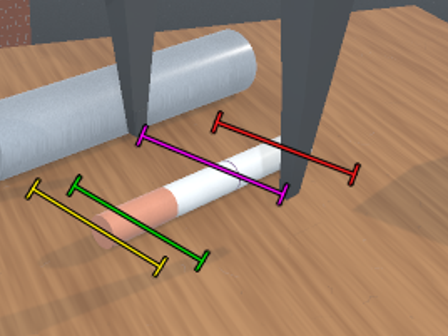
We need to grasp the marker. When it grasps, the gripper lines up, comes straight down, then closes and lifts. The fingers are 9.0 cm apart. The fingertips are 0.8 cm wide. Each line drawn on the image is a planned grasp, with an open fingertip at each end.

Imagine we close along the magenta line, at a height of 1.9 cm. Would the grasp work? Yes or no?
No
